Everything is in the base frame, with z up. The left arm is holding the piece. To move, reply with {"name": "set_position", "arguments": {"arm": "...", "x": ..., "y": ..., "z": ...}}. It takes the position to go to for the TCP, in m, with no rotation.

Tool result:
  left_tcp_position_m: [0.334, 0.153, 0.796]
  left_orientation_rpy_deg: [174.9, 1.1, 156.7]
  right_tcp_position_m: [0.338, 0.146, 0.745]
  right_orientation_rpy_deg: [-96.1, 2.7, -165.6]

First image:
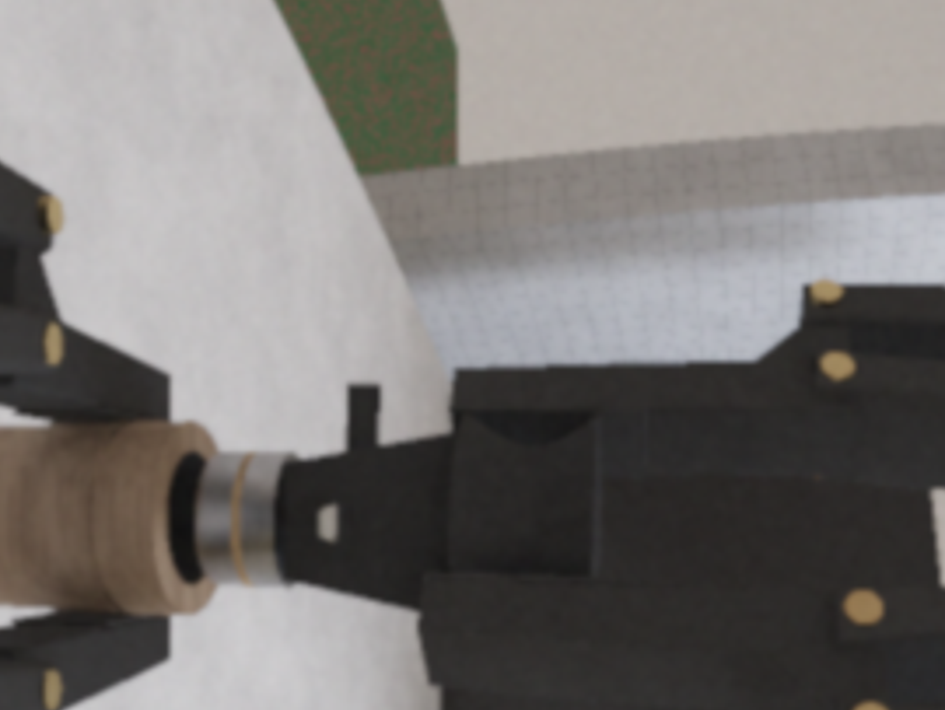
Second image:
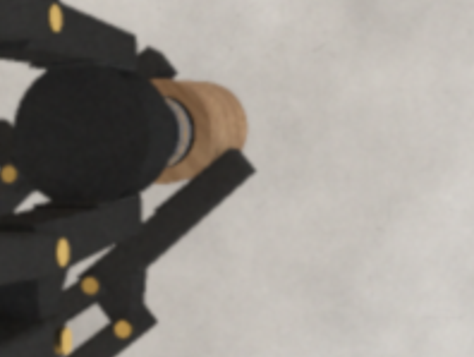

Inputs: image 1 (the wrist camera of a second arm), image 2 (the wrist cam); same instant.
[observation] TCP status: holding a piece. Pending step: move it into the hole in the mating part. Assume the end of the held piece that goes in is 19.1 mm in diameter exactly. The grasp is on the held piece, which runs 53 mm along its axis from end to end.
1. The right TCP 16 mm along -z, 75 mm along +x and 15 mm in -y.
{"name": "set_position", "arguments": {"arm": "right", "x": 0.413, "y": 0.131, "z": 0.729}}
